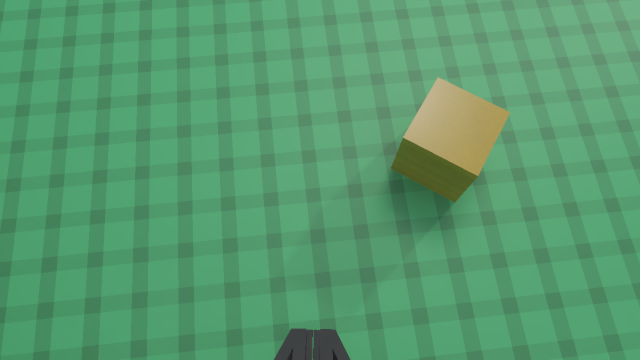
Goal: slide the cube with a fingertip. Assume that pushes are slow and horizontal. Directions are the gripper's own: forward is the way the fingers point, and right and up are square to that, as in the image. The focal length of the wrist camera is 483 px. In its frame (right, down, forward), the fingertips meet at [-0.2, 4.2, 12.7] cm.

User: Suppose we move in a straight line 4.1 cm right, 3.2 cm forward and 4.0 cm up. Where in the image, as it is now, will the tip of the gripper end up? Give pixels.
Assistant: [453, 163]

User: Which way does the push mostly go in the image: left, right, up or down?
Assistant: up

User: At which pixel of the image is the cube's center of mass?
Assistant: [446, 142]

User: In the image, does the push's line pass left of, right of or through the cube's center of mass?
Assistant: Right of it

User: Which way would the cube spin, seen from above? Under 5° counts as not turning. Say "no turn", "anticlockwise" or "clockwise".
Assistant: anticlockwise

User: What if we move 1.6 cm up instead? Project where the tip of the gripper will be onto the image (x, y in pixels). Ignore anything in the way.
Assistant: [314, 285]

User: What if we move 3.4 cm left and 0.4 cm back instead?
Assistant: [178, 347]

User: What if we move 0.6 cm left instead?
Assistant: [288, 340]
